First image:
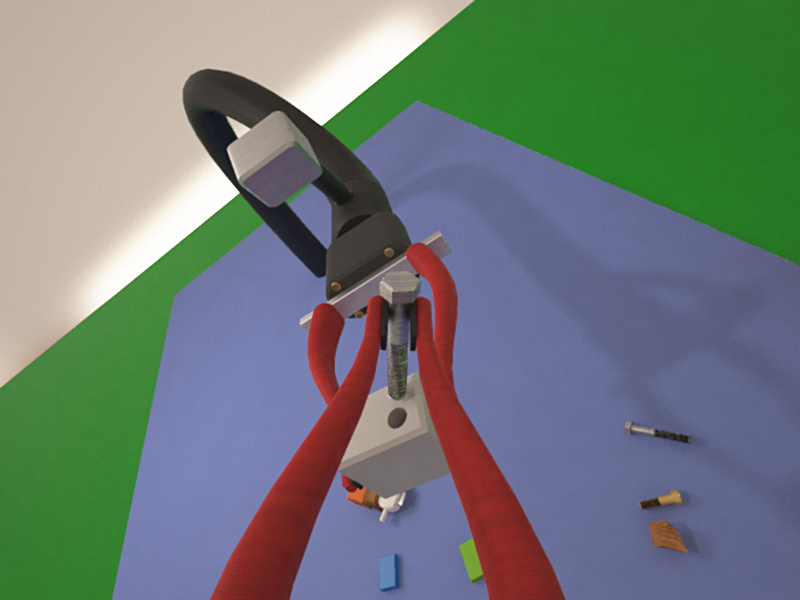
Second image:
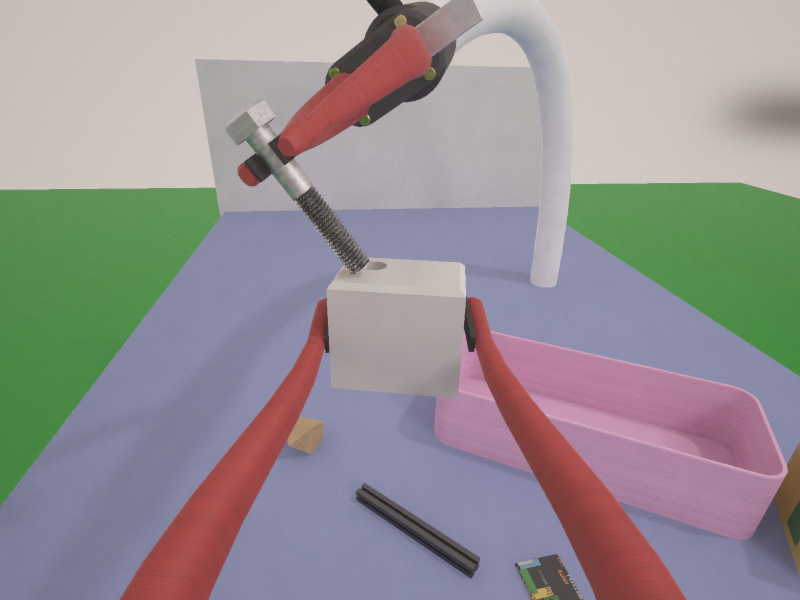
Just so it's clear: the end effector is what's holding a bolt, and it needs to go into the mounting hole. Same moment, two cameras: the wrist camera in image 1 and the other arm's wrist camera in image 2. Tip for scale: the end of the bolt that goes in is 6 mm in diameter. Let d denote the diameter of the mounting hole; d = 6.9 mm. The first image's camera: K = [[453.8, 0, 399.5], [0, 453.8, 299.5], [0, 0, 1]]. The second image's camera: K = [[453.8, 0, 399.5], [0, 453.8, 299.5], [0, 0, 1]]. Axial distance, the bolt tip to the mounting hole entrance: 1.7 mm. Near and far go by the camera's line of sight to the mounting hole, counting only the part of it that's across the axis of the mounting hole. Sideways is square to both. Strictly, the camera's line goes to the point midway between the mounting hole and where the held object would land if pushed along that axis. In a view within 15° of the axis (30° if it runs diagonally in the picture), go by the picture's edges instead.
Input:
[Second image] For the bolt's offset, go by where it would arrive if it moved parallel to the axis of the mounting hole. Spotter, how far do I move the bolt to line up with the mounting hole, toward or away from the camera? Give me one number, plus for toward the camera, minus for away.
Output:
-6.4 mm
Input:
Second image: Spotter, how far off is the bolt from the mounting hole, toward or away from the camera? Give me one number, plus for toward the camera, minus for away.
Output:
+6.4 mm
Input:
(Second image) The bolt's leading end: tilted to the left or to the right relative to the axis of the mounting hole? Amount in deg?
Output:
35° right
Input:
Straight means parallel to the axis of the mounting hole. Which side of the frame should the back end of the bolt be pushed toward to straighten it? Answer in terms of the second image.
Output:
Right
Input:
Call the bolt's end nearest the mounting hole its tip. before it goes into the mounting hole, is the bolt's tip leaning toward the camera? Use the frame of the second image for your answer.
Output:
no
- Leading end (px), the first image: [396, 393]
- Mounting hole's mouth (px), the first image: [397, 417]
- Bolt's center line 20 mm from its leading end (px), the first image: [398, 343]
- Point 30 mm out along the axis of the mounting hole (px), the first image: [336, 368]
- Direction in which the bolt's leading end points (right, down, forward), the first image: [-0.03, 0.83, 0.56]
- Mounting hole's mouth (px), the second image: [373, 265]
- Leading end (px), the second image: [360, 267]
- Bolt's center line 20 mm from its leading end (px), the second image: [308, 199]
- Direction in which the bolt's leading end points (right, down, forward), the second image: [0.55, 0.74, 0.39]
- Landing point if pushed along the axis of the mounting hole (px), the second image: [360, 274]
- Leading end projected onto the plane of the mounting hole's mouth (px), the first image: [399, 396]
